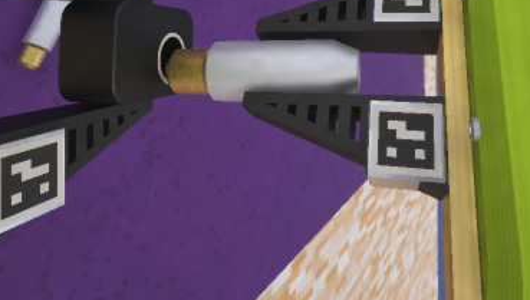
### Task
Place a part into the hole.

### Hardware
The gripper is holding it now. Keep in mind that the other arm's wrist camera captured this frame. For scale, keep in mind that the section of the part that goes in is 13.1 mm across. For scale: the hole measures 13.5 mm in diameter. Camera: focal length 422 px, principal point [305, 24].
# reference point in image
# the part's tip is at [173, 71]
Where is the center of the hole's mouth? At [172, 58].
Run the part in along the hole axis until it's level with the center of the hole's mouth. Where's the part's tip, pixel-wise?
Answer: [165, 70]
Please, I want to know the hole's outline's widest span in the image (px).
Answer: 44
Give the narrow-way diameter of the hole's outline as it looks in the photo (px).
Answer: 23
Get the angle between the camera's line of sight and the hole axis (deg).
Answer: 60
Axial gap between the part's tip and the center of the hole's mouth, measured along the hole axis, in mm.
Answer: 2.7 mm
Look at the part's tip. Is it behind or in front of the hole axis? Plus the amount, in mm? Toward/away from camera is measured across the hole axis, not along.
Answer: 3.4 mm in front
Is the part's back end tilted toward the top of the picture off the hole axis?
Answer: Yes
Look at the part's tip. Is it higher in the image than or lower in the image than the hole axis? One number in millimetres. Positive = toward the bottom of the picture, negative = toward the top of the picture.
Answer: 3.7
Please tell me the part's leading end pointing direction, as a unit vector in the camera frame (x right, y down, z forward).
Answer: [-0.98, 0.03, 0.20]
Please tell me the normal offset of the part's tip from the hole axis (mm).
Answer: 5.0
